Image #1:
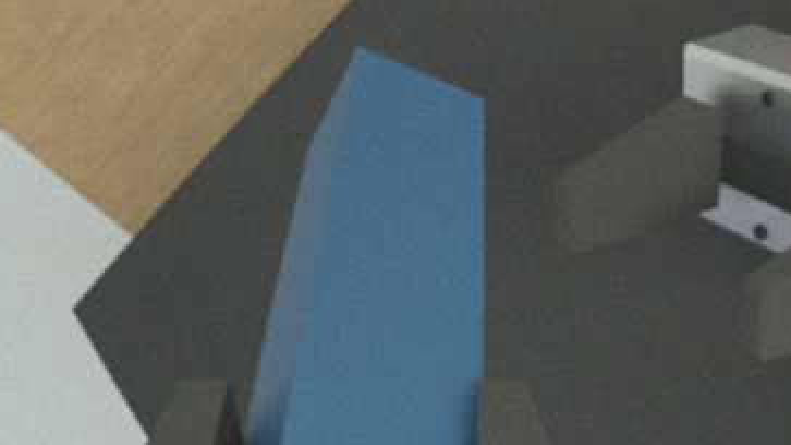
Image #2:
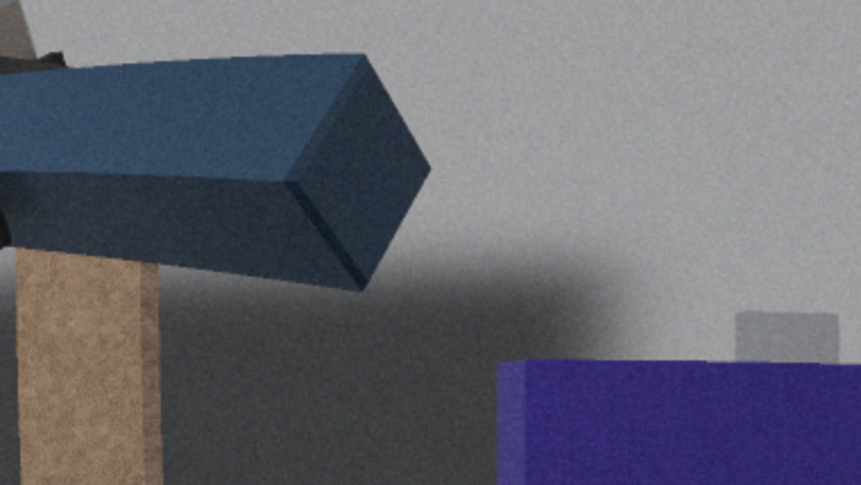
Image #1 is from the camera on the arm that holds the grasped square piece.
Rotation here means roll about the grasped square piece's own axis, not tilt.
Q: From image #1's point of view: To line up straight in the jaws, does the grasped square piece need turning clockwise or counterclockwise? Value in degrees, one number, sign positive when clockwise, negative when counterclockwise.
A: -25.2
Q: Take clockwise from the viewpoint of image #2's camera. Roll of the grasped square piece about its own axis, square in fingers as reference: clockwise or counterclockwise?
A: counterclockwise
